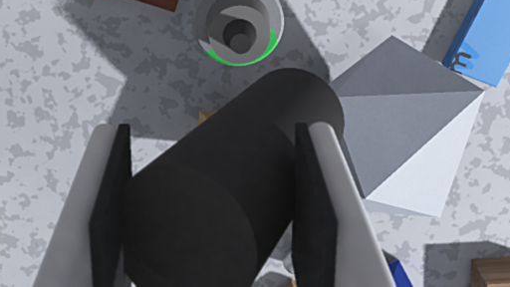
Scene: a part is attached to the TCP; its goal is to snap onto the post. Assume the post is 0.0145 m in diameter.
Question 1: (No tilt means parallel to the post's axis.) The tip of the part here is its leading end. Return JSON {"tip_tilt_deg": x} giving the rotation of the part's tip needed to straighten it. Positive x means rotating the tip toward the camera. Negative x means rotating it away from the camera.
{"tip_tilt_deg": 11}
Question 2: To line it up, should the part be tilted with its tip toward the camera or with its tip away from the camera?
Tilt it 11° with its tip toward the camera.
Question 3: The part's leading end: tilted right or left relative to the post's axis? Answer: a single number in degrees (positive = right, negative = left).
21
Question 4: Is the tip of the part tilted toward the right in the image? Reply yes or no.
yes
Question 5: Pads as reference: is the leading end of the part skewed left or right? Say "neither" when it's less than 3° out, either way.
right
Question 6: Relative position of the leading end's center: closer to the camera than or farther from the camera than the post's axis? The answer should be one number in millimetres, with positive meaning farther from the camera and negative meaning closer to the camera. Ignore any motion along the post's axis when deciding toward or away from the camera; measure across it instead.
7.7
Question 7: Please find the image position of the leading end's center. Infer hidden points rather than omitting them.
(293, 117)
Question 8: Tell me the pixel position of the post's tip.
(240, 44)
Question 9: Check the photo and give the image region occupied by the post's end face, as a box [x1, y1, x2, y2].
[230, 33, 251, 54]
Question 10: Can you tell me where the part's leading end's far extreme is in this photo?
(300, 166)
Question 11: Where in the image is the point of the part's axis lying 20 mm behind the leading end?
(256, 158)
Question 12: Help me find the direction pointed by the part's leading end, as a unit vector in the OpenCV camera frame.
[0.38, -0.16, 0.91]
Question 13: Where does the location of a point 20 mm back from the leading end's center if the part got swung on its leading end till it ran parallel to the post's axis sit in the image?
(310, 175)
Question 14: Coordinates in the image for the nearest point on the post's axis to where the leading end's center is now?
(246, 85)
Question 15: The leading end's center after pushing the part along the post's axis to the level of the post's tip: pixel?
(280, 71)
